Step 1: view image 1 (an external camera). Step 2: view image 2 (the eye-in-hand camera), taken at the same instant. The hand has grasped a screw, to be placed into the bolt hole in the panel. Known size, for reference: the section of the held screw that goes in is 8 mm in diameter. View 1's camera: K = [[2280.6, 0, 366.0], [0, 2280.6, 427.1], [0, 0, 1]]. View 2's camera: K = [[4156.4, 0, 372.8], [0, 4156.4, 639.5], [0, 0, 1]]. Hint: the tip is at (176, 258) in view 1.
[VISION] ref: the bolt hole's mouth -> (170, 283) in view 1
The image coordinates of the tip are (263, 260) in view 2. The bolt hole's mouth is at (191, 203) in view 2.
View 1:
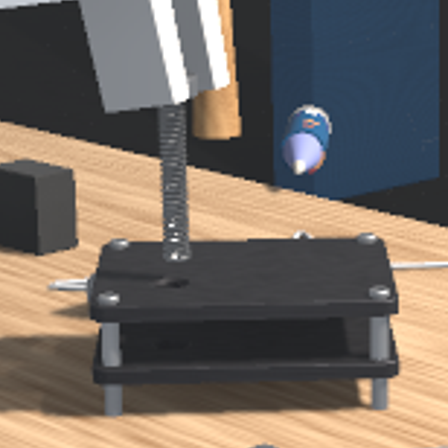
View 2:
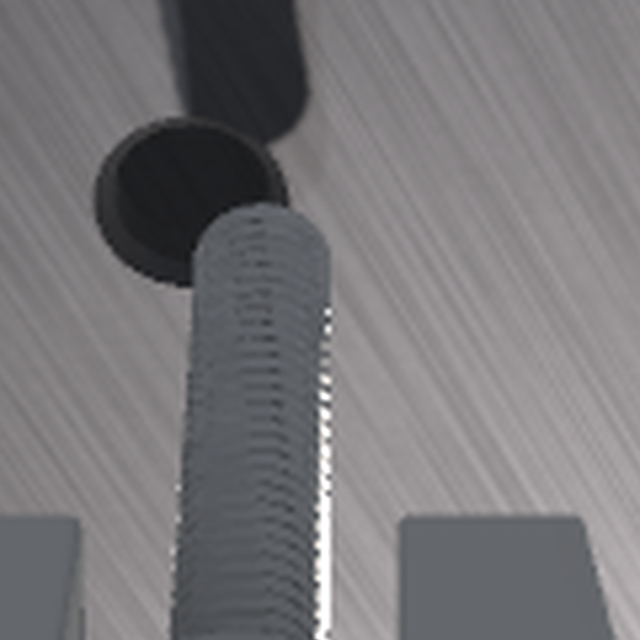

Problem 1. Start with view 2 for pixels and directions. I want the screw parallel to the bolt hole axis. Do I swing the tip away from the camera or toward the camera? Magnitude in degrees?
0 degrees
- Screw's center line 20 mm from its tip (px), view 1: (174, 189)
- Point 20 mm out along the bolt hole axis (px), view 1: (167, 214)
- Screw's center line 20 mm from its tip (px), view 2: (255, 451)
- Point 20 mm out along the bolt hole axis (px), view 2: (178, 385)
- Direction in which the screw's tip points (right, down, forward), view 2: [0.00, -0.58, 0.81]
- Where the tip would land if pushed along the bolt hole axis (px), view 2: (265, 204)
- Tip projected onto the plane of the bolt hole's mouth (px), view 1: (177, 279)
